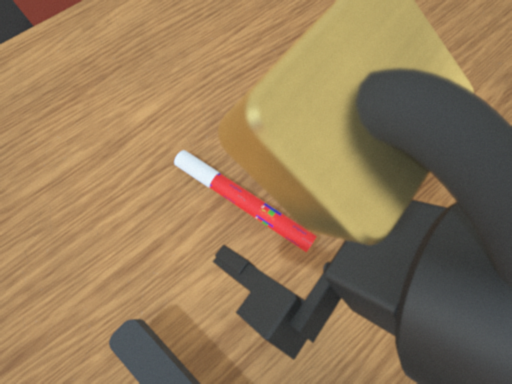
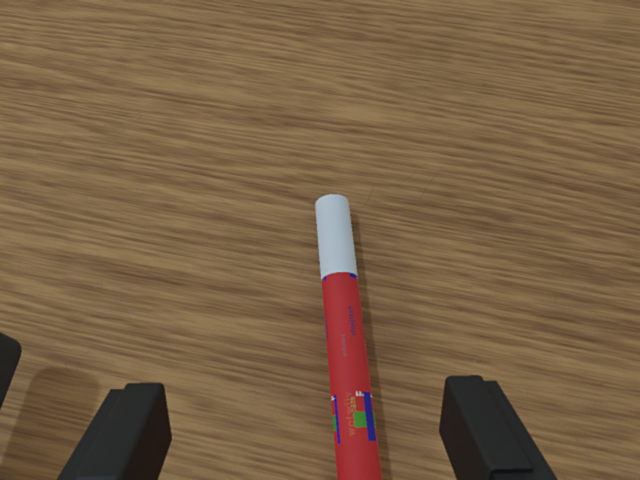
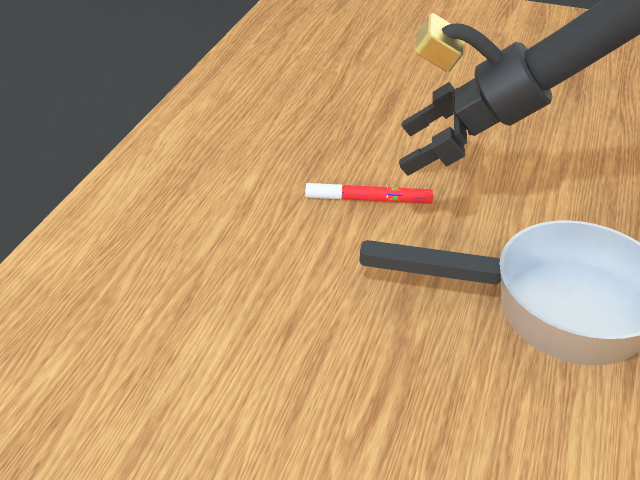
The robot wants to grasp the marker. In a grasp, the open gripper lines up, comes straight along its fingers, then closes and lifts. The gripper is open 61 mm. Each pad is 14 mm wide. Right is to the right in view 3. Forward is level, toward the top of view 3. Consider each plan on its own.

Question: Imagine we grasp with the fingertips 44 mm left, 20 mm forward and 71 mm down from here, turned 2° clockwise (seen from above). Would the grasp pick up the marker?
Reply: Yes

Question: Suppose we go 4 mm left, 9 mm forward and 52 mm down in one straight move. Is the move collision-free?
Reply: Yes

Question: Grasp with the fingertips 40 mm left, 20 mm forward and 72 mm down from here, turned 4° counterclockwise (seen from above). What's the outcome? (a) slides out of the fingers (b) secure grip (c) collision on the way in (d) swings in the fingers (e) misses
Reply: b

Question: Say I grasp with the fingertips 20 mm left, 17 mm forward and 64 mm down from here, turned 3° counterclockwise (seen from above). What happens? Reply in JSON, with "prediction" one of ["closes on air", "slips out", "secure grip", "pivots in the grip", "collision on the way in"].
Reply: {"prediction": "slips out"}

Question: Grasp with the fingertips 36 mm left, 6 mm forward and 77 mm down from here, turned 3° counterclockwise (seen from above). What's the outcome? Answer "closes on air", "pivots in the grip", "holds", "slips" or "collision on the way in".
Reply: collision on the way in
